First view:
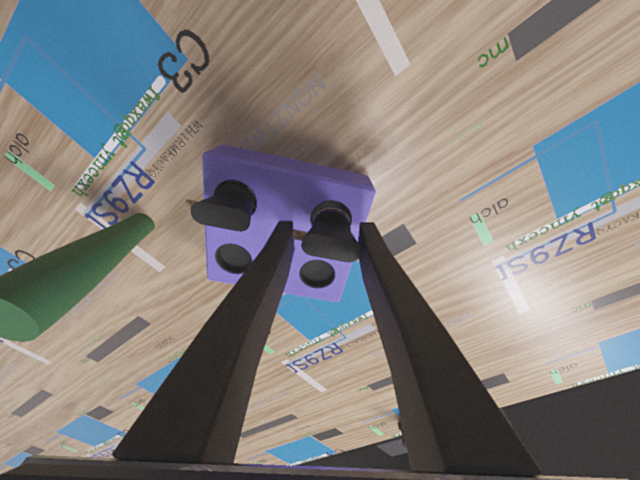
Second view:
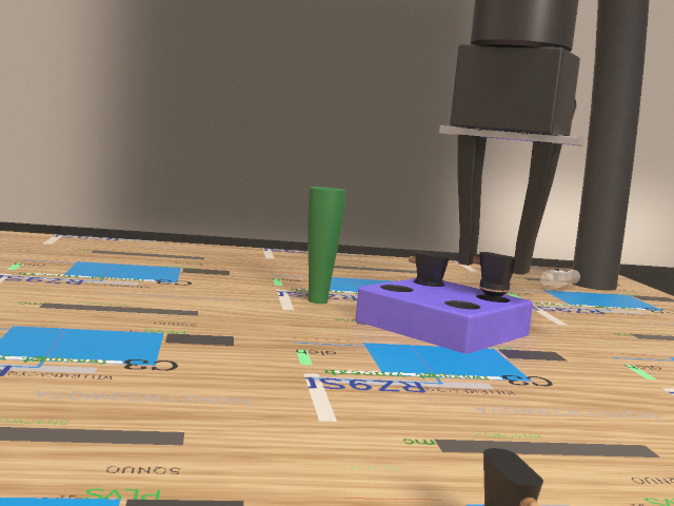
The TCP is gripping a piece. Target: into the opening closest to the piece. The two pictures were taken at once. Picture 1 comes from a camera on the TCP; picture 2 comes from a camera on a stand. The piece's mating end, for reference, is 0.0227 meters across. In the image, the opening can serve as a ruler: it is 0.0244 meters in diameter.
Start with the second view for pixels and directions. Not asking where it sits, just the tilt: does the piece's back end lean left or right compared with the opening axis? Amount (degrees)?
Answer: 0°
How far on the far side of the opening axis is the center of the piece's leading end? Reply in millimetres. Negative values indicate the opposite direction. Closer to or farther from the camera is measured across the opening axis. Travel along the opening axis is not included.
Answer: 0.0
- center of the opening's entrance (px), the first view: (331, 220)
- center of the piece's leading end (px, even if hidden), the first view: (331, 222)
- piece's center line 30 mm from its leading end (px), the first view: (331, 247)
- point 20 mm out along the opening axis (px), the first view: (331, 235)
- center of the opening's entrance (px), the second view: (493, 298)
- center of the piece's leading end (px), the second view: (493, 294)
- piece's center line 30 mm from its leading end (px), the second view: (498, 256)
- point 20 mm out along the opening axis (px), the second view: (496, 272)
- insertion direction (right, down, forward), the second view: [-0.09, 0.99, 0.15]
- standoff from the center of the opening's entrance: 2.8 mm
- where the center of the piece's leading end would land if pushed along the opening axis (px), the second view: (493, 298)
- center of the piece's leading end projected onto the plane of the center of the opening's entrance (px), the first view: (331, 220)
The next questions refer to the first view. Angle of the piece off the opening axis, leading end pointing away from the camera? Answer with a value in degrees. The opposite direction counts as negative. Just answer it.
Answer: 0
